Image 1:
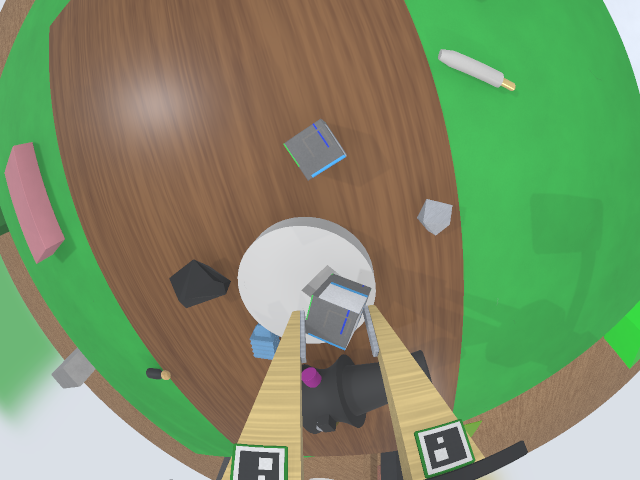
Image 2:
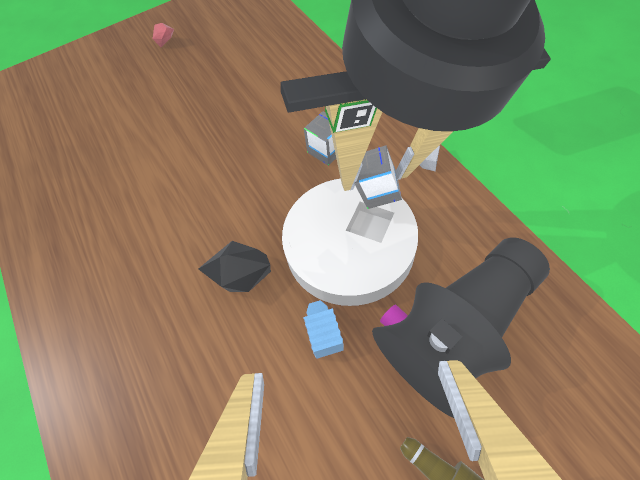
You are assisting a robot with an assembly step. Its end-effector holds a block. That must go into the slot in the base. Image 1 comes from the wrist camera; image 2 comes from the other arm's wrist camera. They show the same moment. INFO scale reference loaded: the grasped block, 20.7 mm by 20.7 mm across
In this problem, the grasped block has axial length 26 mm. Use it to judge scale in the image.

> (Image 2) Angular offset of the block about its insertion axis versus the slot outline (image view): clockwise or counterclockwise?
counterclockwise

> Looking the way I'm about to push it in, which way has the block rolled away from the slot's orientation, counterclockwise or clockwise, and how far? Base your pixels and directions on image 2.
Counterclockwise, 28°.

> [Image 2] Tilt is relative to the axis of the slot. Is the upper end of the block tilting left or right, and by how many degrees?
Left, 17 degrees

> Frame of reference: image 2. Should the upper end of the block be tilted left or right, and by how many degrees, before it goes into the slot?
Right, 17 degrees

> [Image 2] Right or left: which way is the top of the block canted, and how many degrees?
Left, 17 degrees

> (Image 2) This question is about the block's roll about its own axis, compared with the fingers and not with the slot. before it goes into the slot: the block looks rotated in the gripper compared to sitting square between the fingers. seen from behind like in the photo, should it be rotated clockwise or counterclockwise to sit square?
counterclockwise

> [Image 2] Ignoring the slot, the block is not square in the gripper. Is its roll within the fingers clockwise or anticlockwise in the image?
Clockwise

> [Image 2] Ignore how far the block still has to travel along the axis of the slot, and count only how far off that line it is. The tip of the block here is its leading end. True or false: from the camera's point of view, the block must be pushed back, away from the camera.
False

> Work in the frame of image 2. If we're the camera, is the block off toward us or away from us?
away from us

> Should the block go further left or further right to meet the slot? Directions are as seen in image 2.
left

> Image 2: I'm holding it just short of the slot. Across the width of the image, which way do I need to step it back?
To the left.
